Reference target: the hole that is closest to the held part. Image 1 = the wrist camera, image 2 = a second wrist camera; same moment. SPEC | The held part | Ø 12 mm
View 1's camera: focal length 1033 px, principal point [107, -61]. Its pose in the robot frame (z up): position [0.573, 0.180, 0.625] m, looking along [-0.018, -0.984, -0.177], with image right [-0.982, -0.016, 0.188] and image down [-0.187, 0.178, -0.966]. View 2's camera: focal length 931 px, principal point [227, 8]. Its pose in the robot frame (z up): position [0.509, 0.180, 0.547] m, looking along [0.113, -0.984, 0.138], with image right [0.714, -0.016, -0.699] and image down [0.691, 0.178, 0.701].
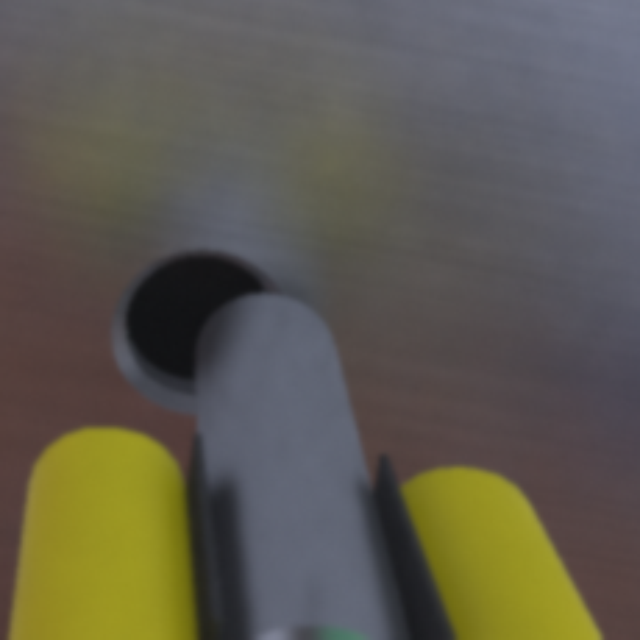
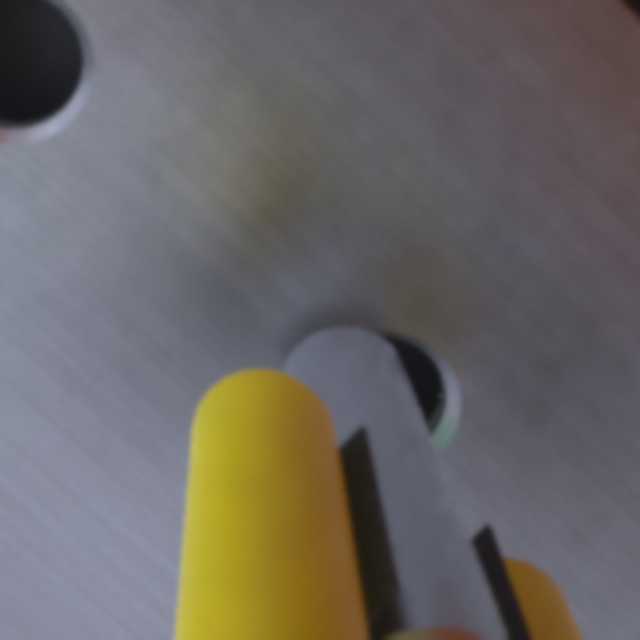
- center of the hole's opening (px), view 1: [201, 333]
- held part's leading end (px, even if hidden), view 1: [265, 352]
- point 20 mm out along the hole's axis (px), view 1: [223, 493]
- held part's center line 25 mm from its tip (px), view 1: [297, 584]
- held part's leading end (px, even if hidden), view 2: [341, 379]
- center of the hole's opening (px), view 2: [379, 405]
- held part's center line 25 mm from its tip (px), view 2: [397, 589]
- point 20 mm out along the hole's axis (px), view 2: [417, 560]
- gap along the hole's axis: 1.5 mm
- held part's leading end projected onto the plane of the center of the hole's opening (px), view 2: [339, 370]
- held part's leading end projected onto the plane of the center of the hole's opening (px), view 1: [262, 343]
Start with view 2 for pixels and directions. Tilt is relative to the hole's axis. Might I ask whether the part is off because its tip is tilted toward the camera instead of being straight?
Yes
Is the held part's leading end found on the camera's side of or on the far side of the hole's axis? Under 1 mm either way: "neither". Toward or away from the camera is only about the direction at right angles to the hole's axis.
camera's side
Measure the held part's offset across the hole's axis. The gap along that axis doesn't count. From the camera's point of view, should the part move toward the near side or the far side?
Toward the far side.
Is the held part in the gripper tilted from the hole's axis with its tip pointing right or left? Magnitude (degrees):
left, 3°
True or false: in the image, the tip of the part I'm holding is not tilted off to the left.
False
